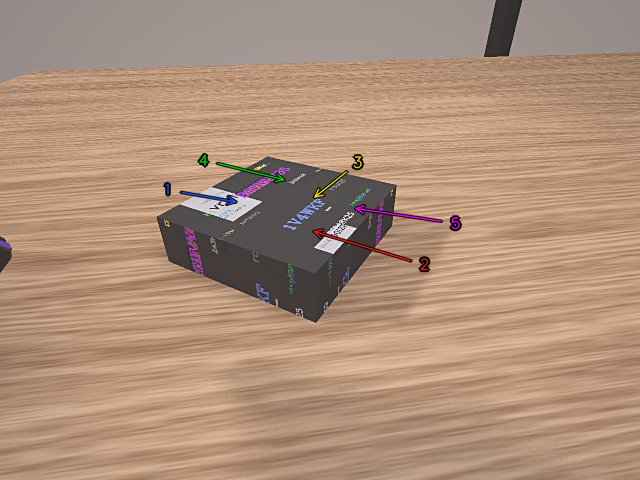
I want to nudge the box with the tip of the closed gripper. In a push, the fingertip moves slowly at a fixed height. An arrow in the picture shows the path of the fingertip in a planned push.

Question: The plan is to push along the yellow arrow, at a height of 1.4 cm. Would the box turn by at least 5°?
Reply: No
